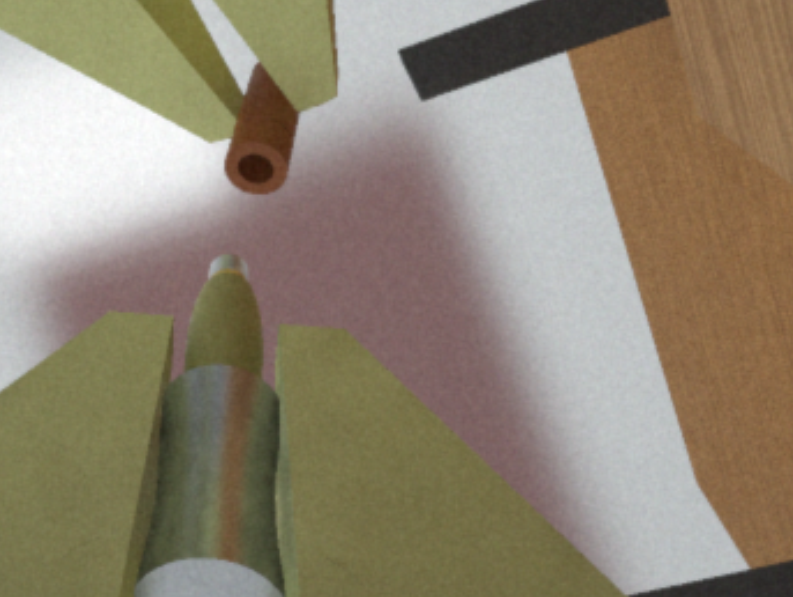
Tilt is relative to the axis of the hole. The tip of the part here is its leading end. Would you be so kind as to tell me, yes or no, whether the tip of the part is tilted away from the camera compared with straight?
Yes

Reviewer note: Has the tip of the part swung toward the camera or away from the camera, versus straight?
The tip has swung 11.8° away from the camera.

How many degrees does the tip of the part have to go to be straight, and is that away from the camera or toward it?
11.8°, toward the camera

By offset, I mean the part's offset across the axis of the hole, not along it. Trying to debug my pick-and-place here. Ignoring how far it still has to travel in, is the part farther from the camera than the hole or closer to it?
Closer

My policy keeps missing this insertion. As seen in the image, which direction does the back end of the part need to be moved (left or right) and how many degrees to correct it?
Left, 5.9 degrees

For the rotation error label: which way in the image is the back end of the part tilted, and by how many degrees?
Right, 5.9°
